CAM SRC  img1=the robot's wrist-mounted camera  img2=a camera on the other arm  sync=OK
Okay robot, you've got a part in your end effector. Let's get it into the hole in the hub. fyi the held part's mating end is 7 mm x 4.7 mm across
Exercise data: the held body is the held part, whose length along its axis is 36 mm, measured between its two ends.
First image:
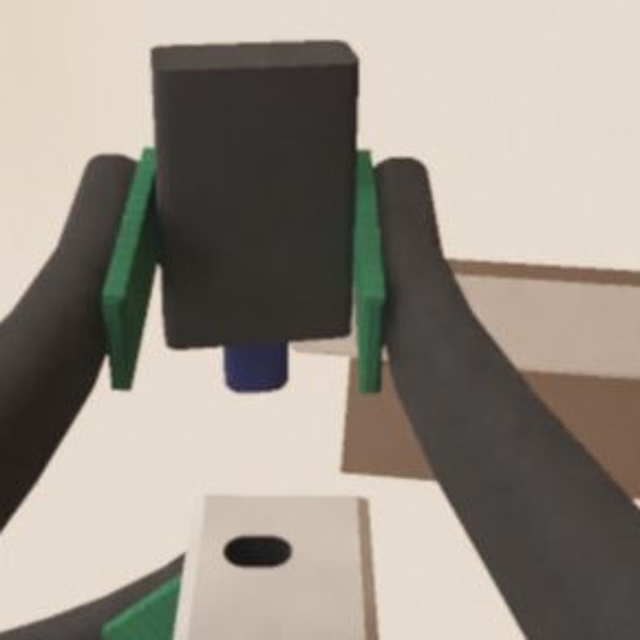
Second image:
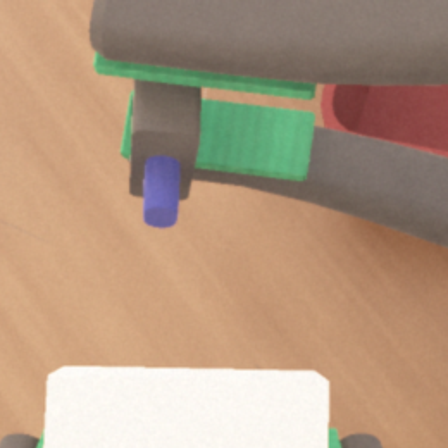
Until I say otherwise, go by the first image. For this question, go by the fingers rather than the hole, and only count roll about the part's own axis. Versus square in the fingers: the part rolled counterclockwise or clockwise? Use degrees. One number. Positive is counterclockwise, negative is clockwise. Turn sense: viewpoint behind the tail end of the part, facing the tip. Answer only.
10

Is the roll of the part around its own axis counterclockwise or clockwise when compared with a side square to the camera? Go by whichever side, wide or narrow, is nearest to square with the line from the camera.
counterclockwise

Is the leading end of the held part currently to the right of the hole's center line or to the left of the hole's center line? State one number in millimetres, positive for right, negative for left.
0.0

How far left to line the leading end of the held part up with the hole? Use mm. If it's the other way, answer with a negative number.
0.0

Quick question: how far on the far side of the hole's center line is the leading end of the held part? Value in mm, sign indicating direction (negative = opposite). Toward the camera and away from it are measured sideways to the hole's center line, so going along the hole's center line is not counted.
0.0

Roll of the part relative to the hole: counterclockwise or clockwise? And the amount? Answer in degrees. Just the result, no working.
10 deg counterclockwise

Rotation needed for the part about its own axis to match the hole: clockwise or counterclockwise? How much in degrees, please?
10 deg clockwise

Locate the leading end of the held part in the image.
(256, 382)

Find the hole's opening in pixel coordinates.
(257, 551)

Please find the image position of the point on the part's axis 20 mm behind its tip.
(255, 209)

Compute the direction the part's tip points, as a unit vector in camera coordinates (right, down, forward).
[-0.01, 0.92, 0.40]

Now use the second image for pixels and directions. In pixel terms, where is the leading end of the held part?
(160, 217)

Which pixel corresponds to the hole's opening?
(153, 381)

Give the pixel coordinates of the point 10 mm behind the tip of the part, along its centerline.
(163, 147)

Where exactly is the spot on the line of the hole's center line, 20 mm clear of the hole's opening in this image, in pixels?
(159, 236)

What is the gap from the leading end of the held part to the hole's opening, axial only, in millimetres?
22.5

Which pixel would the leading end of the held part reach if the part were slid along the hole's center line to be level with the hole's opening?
(153, 381)

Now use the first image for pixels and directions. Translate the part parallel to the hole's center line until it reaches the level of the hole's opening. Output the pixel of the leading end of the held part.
(257, 551)
